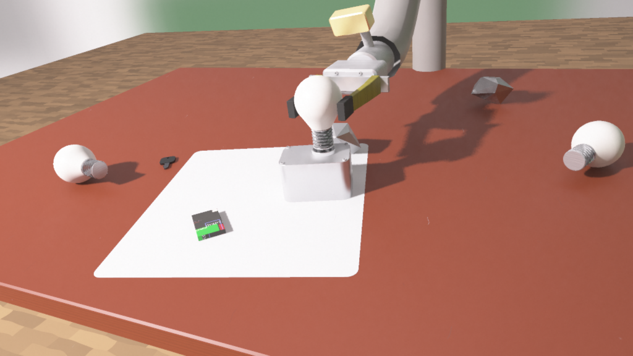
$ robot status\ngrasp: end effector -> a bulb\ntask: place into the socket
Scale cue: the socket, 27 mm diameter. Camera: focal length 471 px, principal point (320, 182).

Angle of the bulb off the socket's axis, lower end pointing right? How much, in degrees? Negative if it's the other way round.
+0.3
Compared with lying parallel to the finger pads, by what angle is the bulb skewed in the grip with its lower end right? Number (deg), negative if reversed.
0.0
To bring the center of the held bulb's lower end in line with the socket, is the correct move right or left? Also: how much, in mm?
0 mm
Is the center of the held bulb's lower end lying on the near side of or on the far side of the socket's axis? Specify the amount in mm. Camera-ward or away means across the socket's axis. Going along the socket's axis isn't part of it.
Can't tell exactly from this view: somewhere between 5 mm to the near side and 8 mm to the far side. I'd look again from closer, or from another side.
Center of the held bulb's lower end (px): (323, 146)
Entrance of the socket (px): (323, 148)
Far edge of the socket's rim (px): (323, 143)
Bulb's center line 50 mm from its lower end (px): (319, 107)
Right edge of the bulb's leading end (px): (333, 144)
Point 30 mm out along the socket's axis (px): (321, 125)
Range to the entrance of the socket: 58.1 cm
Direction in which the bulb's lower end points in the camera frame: [0.11, 0.88, 0.47]
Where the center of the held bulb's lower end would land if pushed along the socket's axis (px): (323, 148)
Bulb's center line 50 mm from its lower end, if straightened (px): (319, 107)
